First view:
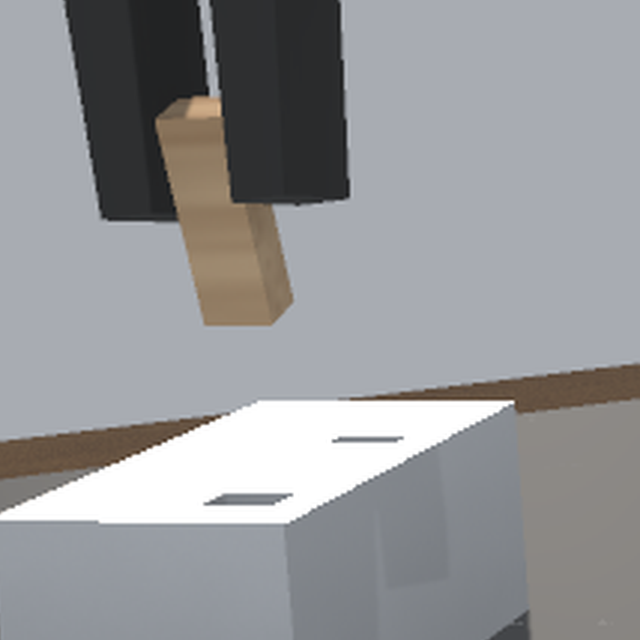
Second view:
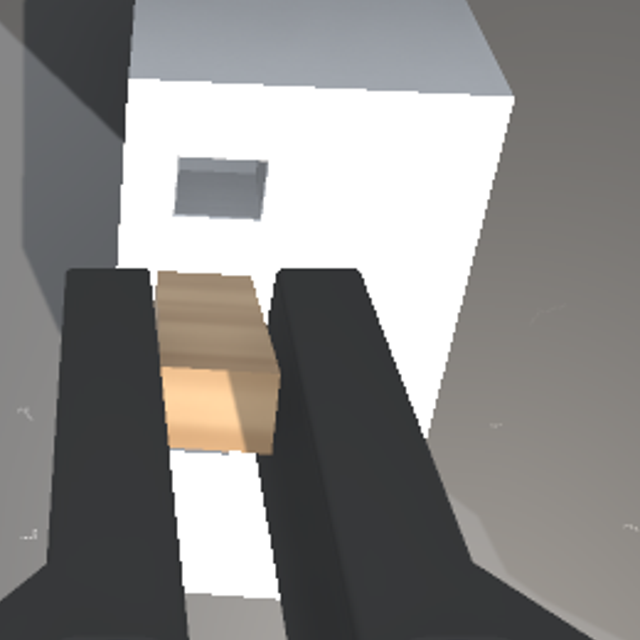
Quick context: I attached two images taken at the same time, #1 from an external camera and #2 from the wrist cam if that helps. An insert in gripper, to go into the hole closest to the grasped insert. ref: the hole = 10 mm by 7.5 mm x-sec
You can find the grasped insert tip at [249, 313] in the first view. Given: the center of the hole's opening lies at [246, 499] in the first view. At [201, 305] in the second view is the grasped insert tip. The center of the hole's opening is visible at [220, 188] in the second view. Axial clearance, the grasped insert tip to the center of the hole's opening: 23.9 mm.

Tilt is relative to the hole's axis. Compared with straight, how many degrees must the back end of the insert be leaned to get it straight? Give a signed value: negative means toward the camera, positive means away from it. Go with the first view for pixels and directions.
+14°
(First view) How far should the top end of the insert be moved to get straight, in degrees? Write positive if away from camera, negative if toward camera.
+14°
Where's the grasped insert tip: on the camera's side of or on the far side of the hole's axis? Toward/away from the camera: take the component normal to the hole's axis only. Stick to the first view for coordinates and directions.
camera's side
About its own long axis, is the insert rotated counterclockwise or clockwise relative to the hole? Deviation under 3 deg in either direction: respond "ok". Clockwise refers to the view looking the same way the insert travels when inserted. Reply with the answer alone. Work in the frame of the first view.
ok
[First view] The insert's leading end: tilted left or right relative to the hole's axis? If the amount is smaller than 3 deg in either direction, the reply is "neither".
right
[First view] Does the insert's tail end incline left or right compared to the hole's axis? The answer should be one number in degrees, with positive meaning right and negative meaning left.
-8
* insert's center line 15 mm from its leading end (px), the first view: [223, 204]
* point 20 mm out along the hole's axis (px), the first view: [233, 345]
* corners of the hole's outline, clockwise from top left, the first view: [198, 505], [224, 492], [295, 493], [269, 506]
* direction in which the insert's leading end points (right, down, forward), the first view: [0.15, 0.88, 0.44]
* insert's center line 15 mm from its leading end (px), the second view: [208, 356]
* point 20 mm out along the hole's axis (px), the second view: [225, 282]
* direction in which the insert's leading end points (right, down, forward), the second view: [0.09, -0.35, 0.93]
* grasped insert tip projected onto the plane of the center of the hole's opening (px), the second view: [198, 190]
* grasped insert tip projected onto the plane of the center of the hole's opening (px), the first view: [265, 499]
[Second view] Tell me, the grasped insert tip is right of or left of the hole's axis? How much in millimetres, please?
2 mm left
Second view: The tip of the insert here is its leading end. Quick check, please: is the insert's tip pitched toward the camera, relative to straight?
No
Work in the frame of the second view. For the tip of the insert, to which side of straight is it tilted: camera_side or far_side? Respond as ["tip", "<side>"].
["tip", "far_side"]
